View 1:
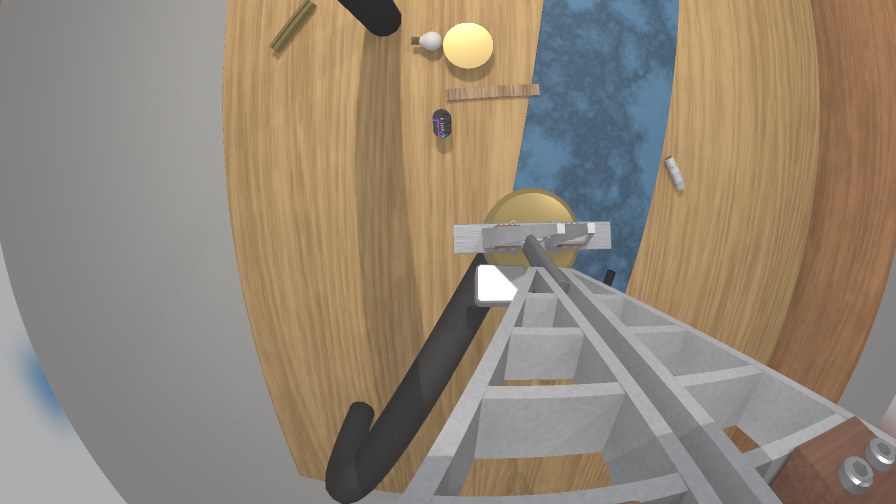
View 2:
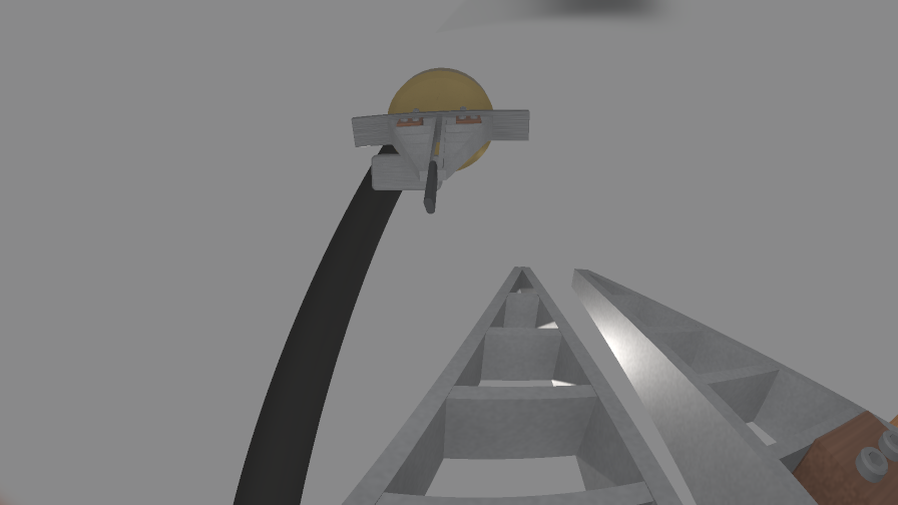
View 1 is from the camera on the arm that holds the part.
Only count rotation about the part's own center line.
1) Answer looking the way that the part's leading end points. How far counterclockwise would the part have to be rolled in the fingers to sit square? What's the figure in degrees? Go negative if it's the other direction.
13
